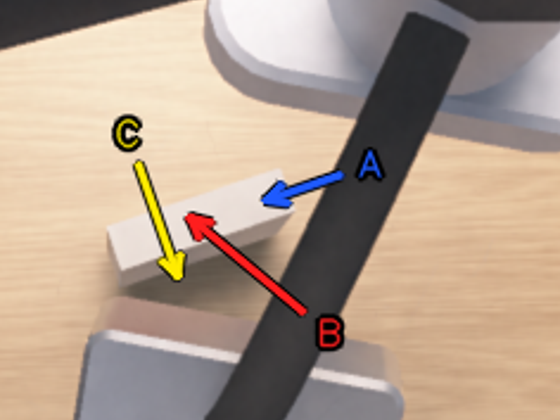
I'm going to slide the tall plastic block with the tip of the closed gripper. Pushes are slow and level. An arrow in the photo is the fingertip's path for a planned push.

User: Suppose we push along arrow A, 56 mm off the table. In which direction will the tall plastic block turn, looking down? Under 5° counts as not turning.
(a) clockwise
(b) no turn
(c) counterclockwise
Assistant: b
